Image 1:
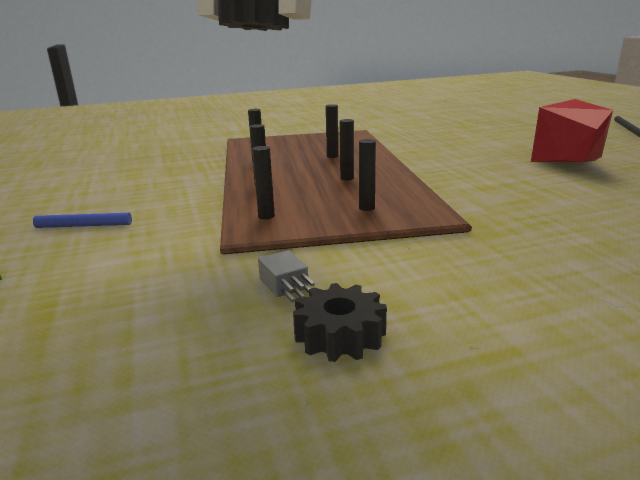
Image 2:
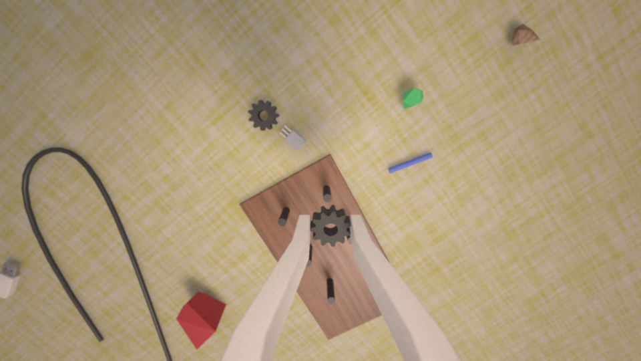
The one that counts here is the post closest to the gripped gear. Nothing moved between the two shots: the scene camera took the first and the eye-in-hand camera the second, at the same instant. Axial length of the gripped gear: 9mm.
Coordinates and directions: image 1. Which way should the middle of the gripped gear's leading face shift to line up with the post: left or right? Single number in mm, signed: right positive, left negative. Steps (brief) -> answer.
Leading end at x=253, y=26, post at x=261, y=148
Gap along the axis ≈ 44.8 mm
Pushed straight on, it lands at x=263, y=146
Its miss has a component of 2.2 px right
Scale that way ≈ 2.51 px/mm
Offset = 2.2 / 2.51 = 0.9 mm
Final answer: -0.9
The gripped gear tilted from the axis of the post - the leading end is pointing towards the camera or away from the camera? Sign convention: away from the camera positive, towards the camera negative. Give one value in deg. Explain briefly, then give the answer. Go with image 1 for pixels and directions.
If it were straight, the gripped gear would be seen about 88° from end-on
It's seen about 97° from end-on
Its back end leans 97 - 88 = 9° away from the camera, so its leading end points towards the camera
Final answer: -9
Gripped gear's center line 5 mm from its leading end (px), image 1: x=253, y=11
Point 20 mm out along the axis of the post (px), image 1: x=257, y=96
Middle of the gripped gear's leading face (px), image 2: x=330, y=222
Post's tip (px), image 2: x=327, y=198
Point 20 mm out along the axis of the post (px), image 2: x=328, y=206
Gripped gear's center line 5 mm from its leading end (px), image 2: x=330, y=226
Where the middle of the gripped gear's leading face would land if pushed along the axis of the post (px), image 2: x=327, y=200
